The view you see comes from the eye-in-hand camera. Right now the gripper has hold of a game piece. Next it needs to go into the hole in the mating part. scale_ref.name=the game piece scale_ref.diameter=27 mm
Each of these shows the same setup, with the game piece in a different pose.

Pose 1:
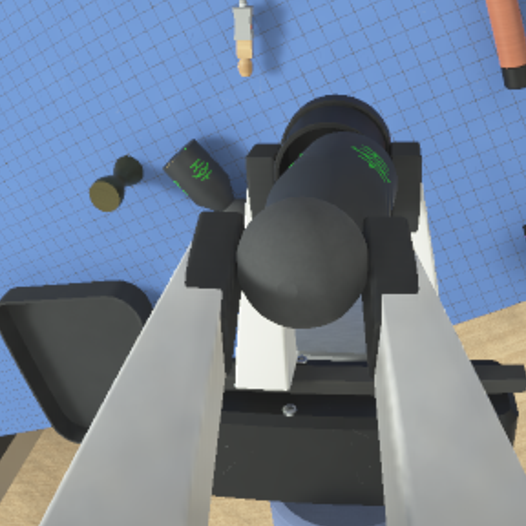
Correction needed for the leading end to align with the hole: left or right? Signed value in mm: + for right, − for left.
-5
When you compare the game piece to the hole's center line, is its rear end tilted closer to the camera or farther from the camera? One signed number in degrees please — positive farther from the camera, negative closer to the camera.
-4
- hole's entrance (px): (329, 176)
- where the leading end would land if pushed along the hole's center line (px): (347, 174)

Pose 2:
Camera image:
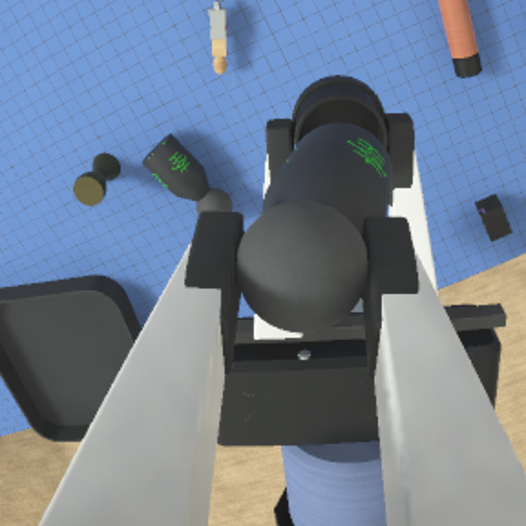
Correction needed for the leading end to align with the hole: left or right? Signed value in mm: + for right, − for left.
1
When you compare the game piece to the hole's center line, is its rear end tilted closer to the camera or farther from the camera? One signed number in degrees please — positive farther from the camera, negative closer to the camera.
-2
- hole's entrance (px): (341, 141)
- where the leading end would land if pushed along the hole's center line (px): (335, 129)

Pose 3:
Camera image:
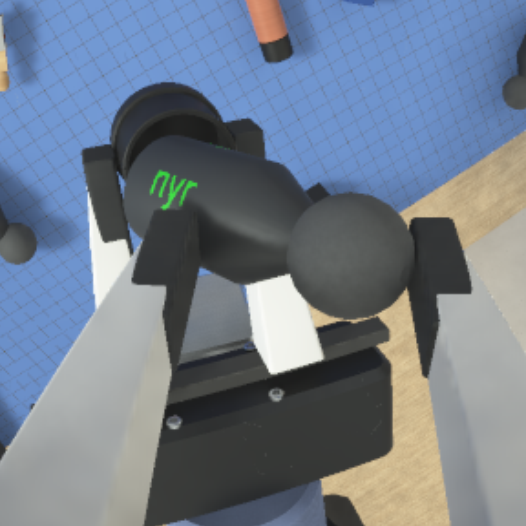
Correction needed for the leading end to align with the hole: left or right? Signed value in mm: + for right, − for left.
6
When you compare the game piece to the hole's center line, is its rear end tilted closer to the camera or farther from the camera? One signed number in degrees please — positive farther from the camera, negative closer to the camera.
11
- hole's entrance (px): (181, 166)
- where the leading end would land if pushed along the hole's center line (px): (161, 176)

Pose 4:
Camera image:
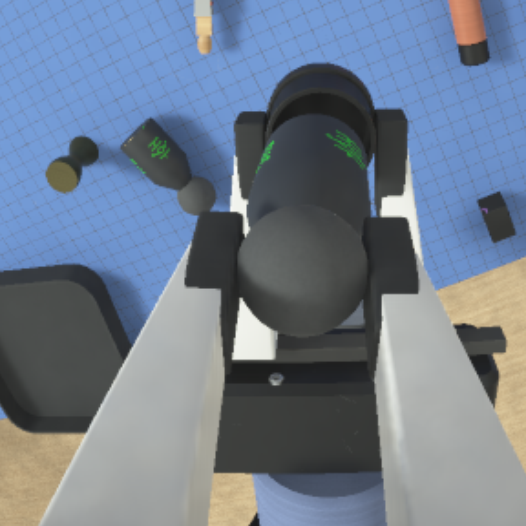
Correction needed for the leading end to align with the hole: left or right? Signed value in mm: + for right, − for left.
2
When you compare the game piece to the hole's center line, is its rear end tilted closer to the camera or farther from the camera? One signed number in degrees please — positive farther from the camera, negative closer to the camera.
1
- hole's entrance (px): (320, 141)
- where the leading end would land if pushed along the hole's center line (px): (315, 149)

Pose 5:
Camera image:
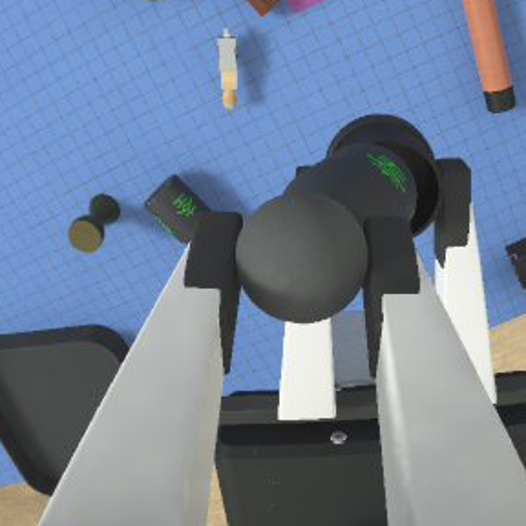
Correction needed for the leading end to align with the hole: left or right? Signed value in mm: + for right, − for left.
6
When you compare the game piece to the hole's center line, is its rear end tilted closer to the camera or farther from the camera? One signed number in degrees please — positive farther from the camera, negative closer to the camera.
-11
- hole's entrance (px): (388, 193)
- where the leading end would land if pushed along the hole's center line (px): (364, 188)

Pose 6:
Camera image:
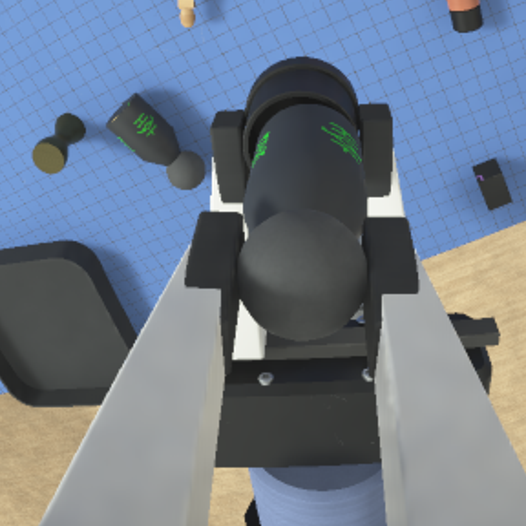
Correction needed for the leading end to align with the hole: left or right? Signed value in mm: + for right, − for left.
-2
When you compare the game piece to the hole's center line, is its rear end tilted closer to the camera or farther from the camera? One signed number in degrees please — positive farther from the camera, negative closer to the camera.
0
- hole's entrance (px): (300, 146)
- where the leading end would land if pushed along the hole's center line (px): (309, 148)

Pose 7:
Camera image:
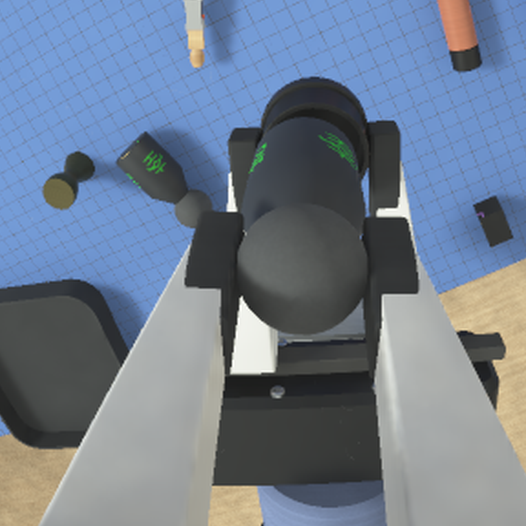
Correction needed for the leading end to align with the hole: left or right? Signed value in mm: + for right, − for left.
2
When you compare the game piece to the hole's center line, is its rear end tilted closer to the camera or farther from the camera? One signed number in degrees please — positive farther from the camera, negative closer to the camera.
0
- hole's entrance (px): (314, 156)
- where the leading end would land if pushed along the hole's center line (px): (305, 153)

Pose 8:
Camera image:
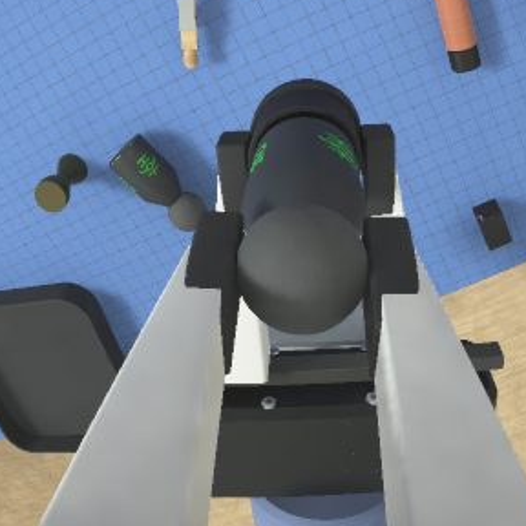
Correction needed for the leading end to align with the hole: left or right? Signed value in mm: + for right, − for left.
0
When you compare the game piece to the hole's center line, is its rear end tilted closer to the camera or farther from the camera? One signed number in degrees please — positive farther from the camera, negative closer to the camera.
0
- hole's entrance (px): (305, 161)
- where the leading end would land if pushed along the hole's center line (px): (305, 161)
